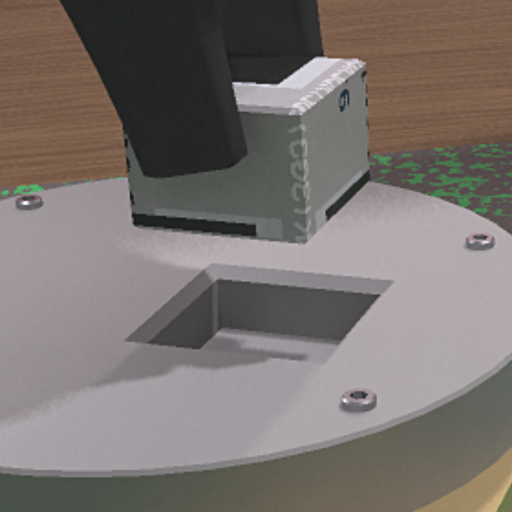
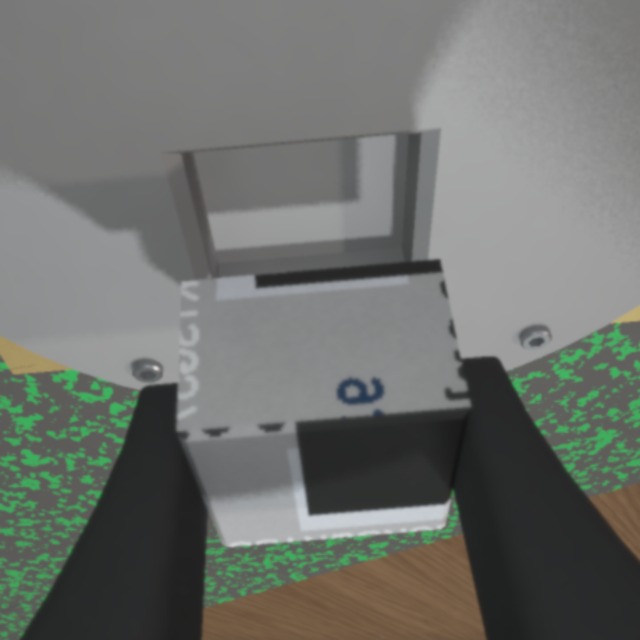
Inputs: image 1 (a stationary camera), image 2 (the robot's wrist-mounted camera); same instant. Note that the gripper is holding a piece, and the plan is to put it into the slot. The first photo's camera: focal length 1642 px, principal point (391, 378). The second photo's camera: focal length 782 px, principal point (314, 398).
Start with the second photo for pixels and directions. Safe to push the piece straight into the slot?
Yes. It's lined up and straight, so slide it straight in.
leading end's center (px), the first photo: (255, 206)
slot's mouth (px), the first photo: (263, 309)
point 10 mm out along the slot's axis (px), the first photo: (259, 253)
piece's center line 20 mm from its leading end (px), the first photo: (247, 84)
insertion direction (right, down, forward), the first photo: [0.03, 0.90, 0.43]
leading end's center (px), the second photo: (317, 342)
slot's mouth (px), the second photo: (309, 240)
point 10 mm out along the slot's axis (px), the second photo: (313, 295)
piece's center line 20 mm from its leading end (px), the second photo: (329, 483)
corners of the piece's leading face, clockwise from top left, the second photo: (190, 280), (431, 259), (417, 391), (226, 407)
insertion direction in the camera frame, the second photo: [-0.07, -0.84, 0.54]
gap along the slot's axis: 18.0 mm
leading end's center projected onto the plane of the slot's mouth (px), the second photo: (308, 239)
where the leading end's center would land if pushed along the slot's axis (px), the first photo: (262, 309)
